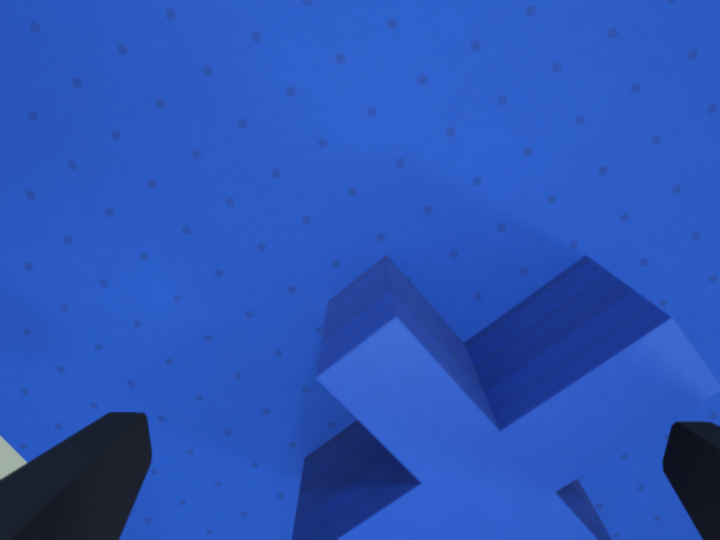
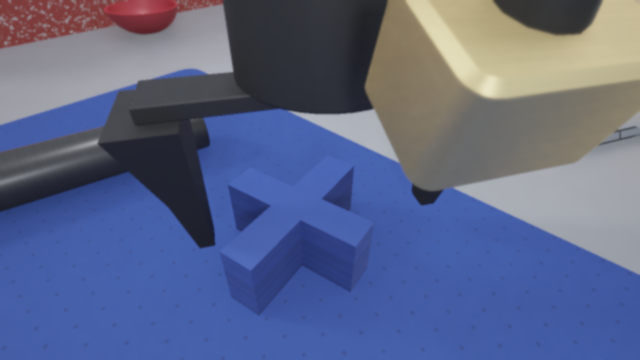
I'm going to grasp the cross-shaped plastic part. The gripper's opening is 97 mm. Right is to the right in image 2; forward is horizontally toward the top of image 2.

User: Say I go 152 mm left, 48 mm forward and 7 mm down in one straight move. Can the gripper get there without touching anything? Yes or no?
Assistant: No
